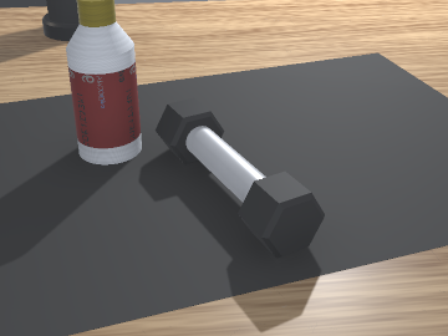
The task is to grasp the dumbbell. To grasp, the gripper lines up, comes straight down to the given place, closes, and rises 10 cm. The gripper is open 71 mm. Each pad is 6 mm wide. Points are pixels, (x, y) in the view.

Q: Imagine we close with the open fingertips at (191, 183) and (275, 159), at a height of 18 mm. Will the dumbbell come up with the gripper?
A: Yes.
